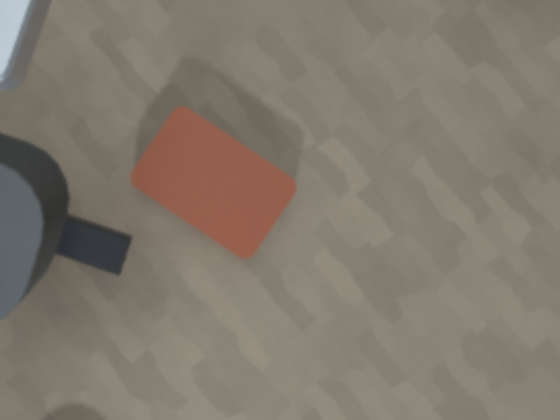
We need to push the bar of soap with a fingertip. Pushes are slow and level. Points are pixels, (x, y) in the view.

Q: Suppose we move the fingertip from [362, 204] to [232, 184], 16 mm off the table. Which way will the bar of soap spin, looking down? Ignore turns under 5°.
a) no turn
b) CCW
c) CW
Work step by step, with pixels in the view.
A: In the view, it goes mostly left.
The center of mass is at [213, 183].
The push's line passes through the center of mass.
Pushing left, through the center of mass, slides it with almost no turn.
Answer: a
